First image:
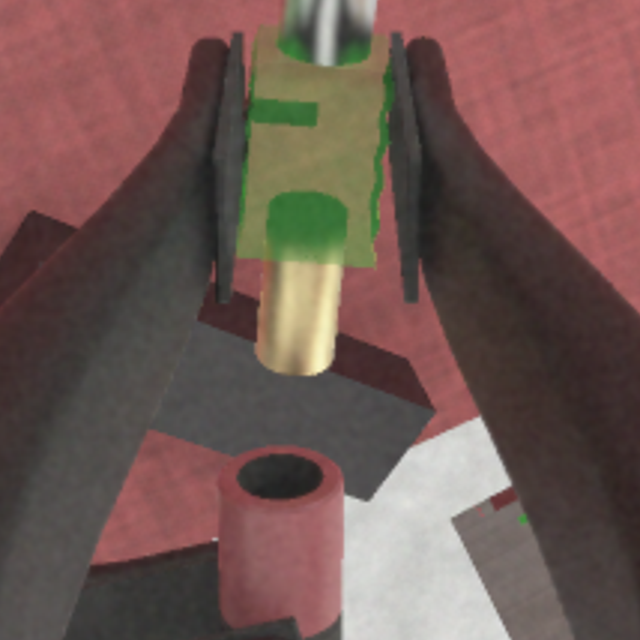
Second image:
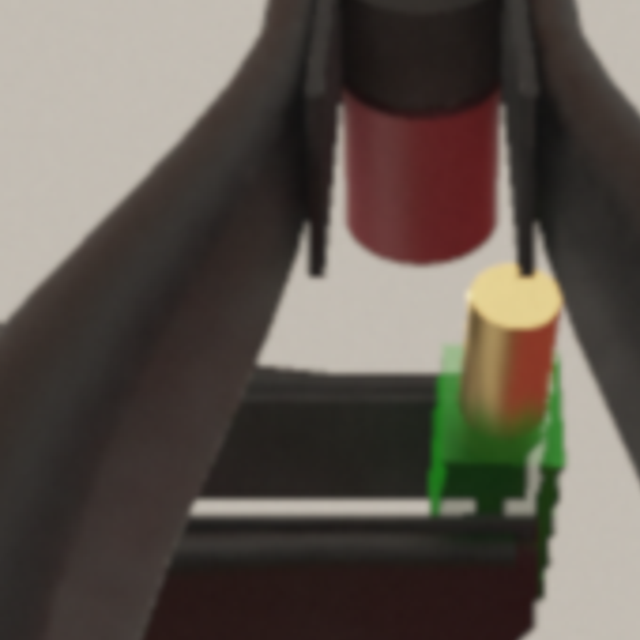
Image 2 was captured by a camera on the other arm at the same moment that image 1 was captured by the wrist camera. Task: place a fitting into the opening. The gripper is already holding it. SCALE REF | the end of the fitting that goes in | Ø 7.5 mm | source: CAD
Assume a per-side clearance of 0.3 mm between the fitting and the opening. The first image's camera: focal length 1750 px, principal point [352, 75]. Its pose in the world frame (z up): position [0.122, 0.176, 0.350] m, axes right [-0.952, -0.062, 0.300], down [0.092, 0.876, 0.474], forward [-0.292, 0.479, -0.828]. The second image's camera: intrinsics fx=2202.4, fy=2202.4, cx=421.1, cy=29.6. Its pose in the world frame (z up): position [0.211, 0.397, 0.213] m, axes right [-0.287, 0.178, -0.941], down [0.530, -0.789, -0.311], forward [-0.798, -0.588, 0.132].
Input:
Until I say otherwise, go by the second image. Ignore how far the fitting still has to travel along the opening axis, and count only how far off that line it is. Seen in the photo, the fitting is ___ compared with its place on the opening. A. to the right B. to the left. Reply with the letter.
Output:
A
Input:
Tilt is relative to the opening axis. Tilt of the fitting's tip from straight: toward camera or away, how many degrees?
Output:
Toward, 5°
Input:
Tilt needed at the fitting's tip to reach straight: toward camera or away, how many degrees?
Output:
Away, 5°
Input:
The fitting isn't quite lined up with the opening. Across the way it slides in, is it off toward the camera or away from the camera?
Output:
away
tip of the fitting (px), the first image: [294, 356]
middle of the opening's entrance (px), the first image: [280, 476]
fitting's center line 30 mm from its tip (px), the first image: [322, 64]
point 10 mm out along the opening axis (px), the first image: [279, 380]
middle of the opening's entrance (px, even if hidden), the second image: [421, 220]
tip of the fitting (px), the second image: [515, 295]
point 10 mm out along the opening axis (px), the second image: [421, 320]
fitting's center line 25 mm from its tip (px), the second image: [490, 499]
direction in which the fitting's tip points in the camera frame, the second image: [0.06, -0.78, -0.62]
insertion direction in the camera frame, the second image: [0.00, -0.83, -0.55]
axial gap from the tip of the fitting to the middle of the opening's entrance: 8.5 mm
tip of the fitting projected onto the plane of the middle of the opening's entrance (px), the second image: [518, 210]
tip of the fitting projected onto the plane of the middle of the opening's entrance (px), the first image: [294, 435]
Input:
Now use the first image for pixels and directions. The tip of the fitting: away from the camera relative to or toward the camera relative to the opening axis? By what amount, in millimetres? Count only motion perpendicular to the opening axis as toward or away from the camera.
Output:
away, 7.4 mm
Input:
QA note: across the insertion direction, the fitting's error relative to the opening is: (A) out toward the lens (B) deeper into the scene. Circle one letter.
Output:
B
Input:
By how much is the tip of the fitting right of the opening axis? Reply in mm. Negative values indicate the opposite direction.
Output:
1.4
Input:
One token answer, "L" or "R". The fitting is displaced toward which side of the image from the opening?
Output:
R
